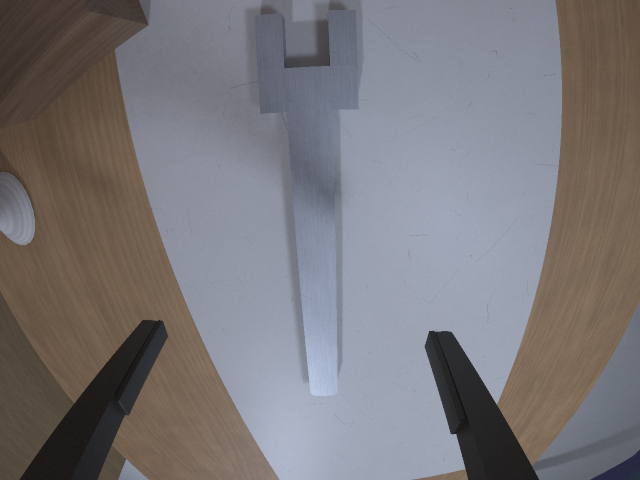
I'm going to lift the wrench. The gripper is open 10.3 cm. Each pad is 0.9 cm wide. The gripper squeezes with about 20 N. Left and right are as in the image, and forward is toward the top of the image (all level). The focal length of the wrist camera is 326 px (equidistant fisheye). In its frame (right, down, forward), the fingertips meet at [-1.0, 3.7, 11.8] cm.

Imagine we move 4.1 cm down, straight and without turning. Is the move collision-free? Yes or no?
Yes

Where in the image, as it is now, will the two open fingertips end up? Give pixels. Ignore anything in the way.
[197, 274] and [405, 280]

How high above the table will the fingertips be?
3.7 cm
